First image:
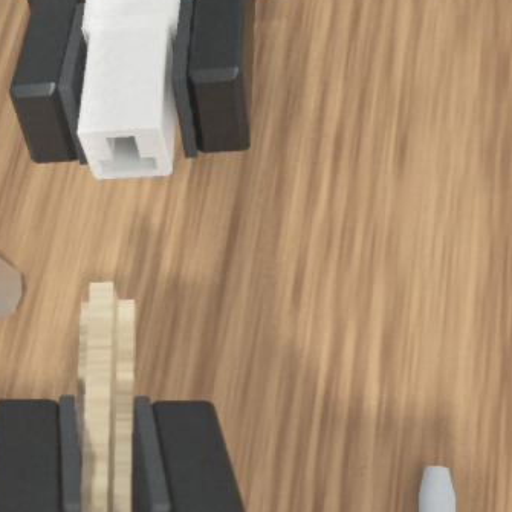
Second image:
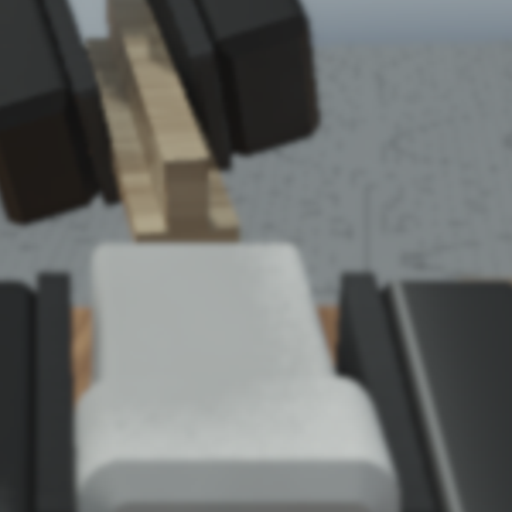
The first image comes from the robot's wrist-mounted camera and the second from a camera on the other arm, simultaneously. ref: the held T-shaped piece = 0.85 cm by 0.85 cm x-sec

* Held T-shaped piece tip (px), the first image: (105, 294)
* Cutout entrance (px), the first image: (125, 154)
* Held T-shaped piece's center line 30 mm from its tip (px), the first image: (99, 480)
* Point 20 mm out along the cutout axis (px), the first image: (116, 255)
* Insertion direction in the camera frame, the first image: [0.12, -0.86, 0.50]
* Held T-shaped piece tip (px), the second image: (187, 208)
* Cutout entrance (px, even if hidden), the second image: (194, 337)
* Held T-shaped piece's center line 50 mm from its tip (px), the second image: (129, 37)
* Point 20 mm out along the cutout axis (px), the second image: (176, 226)
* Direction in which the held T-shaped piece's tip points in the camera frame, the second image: [0.05, 0.26, -0.96]
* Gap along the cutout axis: 26.5 mm
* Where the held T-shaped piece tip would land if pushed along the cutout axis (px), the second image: (213, 351)
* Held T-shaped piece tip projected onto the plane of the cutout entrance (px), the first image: (119, 158)
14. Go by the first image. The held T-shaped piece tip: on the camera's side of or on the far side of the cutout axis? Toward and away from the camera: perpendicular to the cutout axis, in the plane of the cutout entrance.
Far side
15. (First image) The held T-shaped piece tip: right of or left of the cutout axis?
Left
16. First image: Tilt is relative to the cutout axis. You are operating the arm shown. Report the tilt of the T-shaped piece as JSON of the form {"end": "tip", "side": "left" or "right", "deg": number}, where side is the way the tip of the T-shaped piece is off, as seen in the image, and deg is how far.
{"end": "tip", "side": "left", "deg": 3.3}
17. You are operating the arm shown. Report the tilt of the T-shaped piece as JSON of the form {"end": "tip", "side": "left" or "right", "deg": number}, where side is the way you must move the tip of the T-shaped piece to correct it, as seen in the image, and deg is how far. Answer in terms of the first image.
{"end": "tip", "side": "right", "deg": 3.3}
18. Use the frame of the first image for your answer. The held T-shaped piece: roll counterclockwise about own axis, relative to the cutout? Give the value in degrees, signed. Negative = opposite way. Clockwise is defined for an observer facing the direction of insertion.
-3.2
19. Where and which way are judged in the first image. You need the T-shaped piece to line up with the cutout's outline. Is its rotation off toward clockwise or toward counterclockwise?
It's off toward clockwise.
